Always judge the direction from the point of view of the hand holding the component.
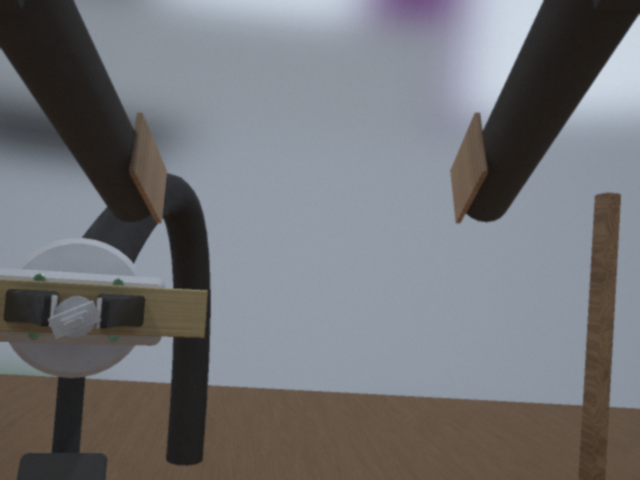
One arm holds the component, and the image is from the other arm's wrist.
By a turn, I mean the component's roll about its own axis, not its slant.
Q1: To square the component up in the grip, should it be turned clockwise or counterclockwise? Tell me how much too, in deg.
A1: Counterclockwise, 26 deg
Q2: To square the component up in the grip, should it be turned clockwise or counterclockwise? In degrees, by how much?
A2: Counterclockwise, 26 deg
